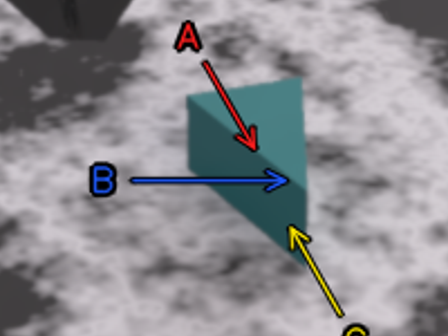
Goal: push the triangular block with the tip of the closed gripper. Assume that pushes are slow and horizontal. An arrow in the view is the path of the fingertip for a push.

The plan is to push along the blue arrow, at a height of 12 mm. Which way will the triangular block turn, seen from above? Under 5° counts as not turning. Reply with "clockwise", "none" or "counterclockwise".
counterclockwise
